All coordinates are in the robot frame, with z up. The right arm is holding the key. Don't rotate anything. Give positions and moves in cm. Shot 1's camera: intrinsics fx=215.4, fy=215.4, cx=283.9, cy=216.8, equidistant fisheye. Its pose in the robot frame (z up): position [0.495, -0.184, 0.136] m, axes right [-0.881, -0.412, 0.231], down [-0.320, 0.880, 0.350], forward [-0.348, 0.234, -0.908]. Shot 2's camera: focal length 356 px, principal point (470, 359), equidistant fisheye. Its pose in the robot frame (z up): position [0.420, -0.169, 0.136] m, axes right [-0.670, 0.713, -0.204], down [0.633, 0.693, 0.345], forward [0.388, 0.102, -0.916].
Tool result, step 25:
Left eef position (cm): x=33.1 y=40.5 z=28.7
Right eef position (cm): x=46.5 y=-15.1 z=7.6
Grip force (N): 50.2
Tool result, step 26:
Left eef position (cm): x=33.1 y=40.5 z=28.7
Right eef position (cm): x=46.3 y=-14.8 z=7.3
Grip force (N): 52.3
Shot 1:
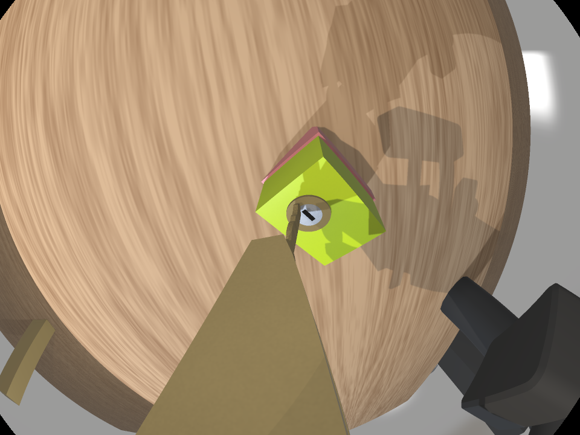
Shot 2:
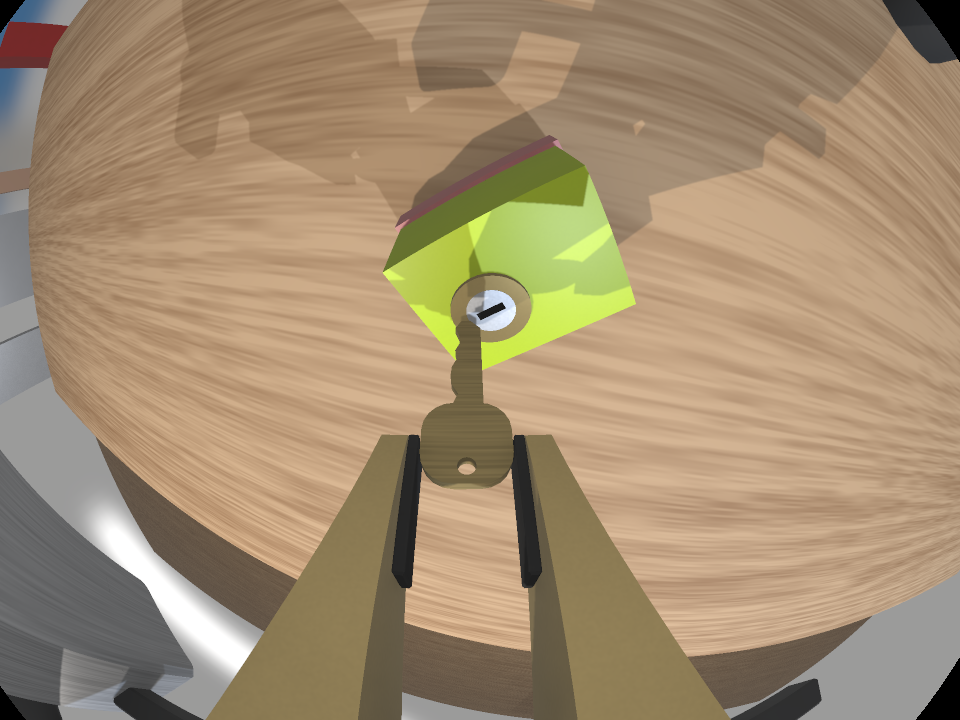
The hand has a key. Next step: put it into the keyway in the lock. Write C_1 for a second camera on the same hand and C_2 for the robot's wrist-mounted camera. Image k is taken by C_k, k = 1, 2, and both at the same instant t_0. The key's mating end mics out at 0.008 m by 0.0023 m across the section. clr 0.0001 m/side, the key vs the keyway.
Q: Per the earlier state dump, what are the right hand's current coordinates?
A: x=46.3 y=-14.8 z=7.3

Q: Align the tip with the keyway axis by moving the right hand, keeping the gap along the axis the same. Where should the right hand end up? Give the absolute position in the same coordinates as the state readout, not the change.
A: x=45.5 y=-14.5 z=7.3
